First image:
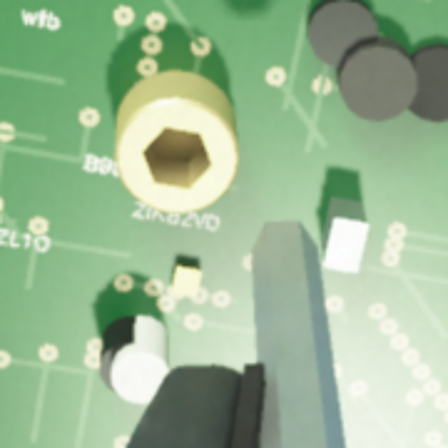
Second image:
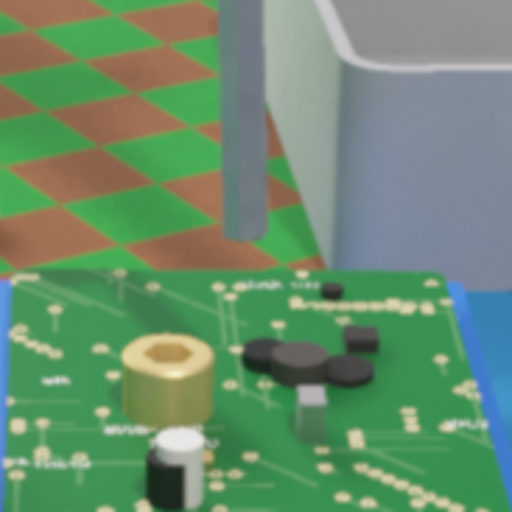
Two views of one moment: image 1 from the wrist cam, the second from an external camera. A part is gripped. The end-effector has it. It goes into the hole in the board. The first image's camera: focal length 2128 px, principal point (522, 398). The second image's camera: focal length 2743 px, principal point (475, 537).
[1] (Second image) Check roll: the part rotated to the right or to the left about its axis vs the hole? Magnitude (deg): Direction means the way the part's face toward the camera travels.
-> Right, 15 deg

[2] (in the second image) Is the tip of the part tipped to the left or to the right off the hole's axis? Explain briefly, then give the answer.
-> Tip at (245, 236)
20 mm back along its center line: (242, 85)
If it were straight, that would be at (249, 90)
The difference has a component of 6.8 px to the left
At about 7.96 px/mm, that's 6.8 / 7.96 = 0.9 mm
Its back end leans asin(0.9 / 20) = 3° that way, so its tip points to the right
=> Right

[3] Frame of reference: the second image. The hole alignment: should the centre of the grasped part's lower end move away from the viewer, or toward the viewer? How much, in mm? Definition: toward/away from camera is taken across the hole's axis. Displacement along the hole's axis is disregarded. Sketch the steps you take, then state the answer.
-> The second image: tip at (245, 236), hole at (168, 353)
The first image: tip at (284, 247), hole at (177, 158)
Let g be the gap along the axis, d the offset away from the second image's camera, and s the offset to the right in the second image
s ≈ 9.8 mm
In the second image it looks 15.3 mm out along the axis: 0.9 g + 0.44 d - 0.01 s = 15.3
In the first image it looks 8.1 mm out along the axis: 0.37 g - 0.9 d + 0.22 s = 8.1
Solving: g = 16.9 mm, d = 0.4 mm
=> Toward, 0.4 mm

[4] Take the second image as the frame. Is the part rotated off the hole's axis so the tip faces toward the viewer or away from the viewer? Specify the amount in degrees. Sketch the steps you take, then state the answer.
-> Tip at (245, 236)
20 mm back along its center line: (242, 85)
If it were straight, that would be at (249, 90)
The difference has a component of 5.2 px away from the viewer
At about 2.86 px/mm, that's 5.2 / 2.86 = 1.8 mm
Its back end leans asin(1.8 / 20) = 5° that way, so its tip points toward the viewer
=> Toward, 5 deg

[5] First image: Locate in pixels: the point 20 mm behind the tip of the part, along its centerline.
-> (291, 322)

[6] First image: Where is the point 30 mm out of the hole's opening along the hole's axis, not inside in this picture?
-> (179, 288)

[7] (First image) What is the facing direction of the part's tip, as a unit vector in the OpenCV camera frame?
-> [-0.13, -0.38, 0.92]

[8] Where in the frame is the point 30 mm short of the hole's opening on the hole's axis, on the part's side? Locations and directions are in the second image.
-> (170, 140)

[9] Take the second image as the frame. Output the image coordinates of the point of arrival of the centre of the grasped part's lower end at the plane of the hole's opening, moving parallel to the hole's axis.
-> (242, 353)

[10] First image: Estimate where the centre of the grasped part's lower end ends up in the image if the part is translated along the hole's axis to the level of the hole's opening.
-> (276, 177)

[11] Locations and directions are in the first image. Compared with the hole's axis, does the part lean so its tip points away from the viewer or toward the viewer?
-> Away
